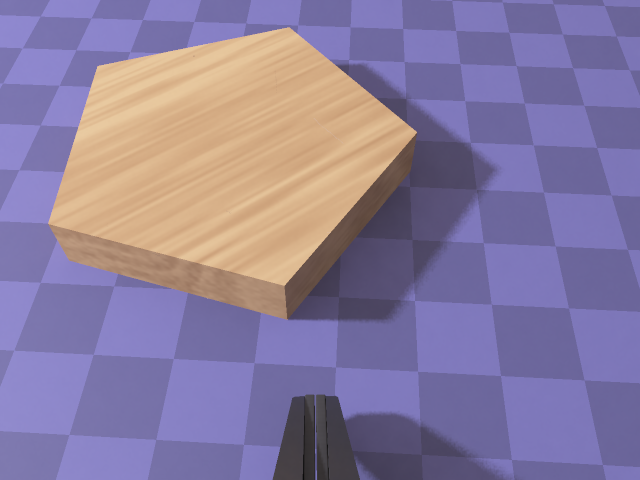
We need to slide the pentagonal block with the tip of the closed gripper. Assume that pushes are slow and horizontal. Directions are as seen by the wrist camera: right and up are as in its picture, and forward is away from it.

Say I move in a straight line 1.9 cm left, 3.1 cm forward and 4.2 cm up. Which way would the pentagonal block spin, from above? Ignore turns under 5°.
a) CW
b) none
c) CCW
b

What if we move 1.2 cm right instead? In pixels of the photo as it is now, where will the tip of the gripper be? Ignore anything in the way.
(383, 406)
